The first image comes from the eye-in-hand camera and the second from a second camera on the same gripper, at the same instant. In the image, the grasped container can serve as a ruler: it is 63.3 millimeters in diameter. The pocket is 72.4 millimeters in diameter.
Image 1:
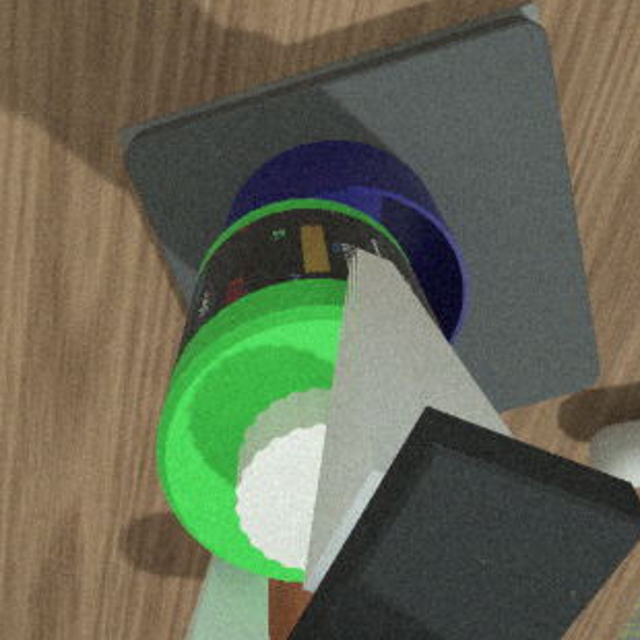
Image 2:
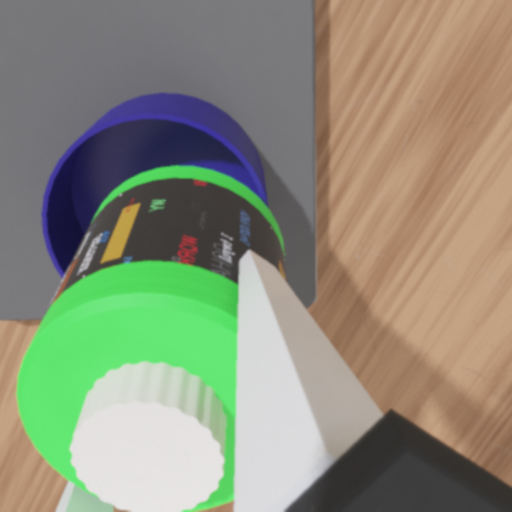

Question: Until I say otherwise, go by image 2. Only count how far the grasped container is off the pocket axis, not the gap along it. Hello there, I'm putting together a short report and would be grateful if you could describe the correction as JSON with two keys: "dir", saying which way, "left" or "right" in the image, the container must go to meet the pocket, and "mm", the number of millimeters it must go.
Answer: {"dir": "left", "mm": 12}
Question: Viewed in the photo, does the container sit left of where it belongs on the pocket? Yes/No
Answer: No
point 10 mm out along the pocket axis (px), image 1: [347, 321]
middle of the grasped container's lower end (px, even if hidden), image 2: [185, 255]
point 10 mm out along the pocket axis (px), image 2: [150, 238]
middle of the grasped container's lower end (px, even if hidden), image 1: [305, 302]
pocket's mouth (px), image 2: [154, 227]
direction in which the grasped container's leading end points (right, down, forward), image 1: [-0.07, -0.31, 0.95]
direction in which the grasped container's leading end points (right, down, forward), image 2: [0.08, -0.44, 0.89]
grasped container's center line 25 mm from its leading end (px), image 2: [177, 297]
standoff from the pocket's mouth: 6 mm
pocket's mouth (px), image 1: [344, 304]
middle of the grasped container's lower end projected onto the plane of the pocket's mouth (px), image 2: [187, 248]
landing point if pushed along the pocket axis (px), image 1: [304, 292]
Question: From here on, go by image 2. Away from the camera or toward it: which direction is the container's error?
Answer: Away from the camera.
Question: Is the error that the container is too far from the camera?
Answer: Yes
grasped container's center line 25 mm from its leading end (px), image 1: [309, 342]
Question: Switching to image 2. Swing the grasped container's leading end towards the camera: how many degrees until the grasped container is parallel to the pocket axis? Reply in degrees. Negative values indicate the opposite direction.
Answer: -6
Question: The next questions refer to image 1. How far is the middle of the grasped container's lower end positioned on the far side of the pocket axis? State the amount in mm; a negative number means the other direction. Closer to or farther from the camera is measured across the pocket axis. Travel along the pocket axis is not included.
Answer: -6
